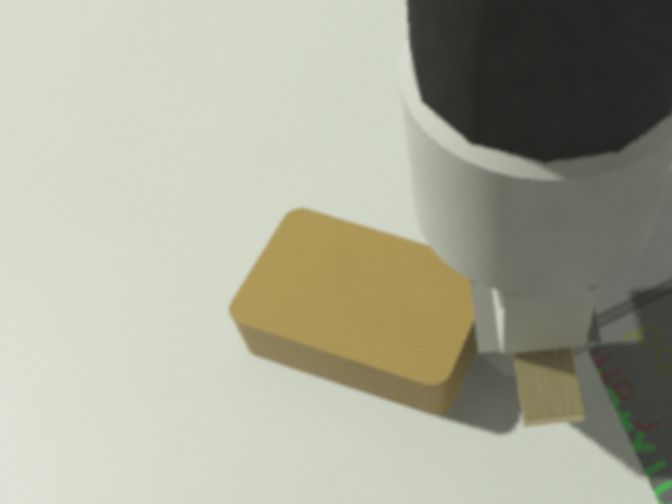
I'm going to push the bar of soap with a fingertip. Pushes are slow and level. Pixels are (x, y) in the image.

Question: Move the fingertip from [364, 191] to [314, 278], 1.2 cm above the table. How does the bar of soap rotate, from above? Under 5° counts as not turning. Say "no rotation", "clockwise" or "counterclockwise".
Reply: counterclockwise
